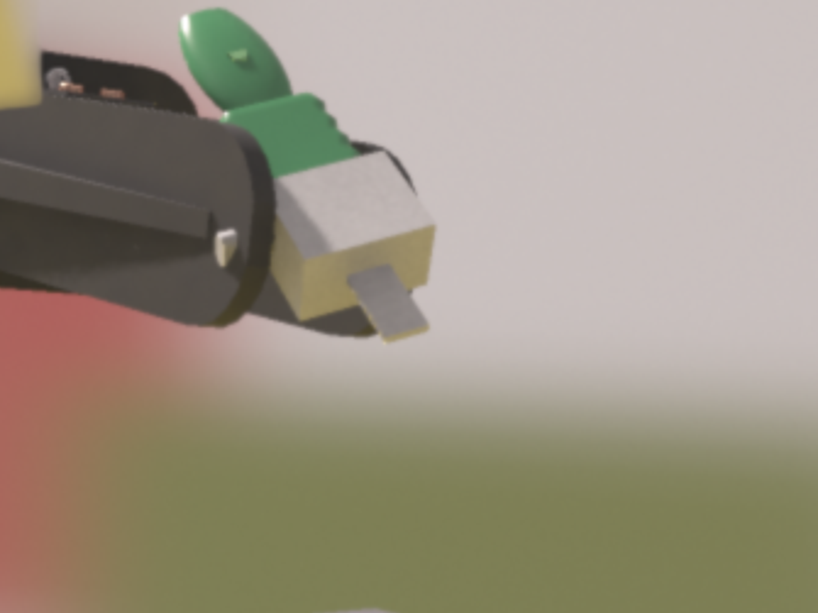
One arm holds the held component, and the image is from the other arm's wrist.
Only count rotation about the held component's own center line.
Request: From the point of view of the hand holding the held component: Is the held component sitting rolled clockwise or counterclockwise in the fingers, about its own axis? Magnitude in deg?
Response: 23.7 deg clockwise
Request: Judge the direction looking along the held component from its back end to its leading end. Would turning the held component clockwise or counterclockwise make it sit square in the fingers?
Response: Counterclockwise
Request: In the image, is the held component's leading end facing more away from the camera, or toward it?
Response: Toward
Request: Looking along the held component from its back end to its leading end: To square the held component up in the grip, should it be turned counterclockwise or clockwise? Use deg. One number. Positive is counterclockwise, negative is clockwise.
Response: +23.7
